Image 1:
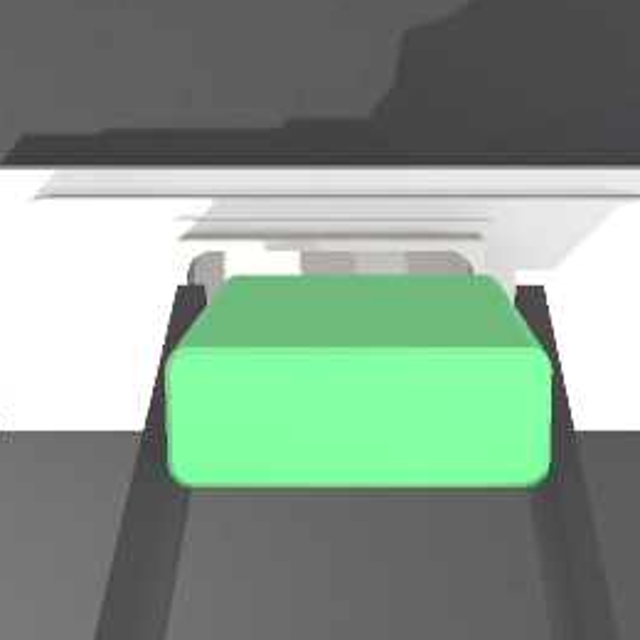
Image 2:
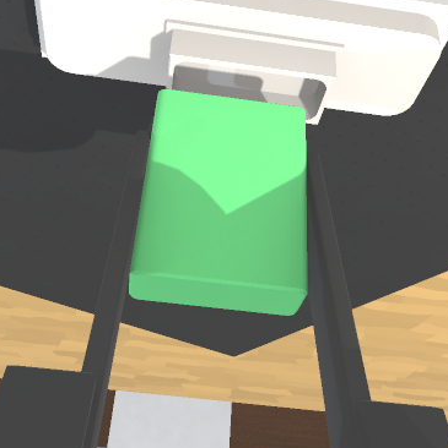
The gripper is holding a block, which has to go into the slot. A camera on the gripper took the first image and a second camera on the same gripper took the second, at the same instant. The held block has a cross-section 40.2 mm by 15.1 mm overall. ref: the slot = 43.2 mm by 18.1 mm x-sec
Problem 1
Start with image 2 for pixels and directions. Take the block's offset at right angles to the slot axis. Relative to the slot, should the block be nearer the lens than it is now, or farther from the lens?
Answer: Farther

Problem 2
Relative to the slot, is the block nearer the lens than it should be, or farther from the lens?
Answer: Nearer

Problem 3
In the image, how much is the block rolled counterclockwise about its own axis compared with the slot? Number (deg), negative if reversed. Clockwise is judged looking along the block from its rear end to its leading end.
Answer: 0

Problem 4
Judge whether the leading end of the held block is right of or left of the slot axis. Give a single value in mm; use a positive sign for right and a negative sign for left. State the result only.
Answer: -5
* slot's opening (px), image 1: (330, 310)
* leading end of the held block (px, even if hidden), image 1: (361, 326)
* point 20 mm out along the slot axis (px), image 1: (326, 334)
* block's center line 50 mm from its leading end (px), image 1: (358, 409)
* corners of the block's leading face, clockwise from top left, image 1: (225, 278), (497, 278), (495, 373), (227, 373)
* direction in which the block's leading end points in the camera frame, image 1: [0.00, -0.19, 0.98]
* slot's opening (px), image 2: (247, 92)
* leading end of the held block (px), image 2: (229, 114)
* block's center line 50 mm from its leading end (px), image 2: (217, 279)
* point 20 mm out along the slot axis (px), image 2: (244, 148)
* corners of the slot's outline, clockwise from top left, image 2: (174, 59), (329, 81), (313, 121), (170, 102)
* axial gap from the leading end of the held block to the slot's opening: 9 mm
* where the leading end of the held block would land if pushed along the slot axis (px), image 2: (231, 88)
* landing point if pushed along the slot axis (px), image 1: (361, 315)

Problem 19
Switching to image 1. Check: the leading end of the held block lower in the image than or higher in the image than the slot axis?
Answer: lower
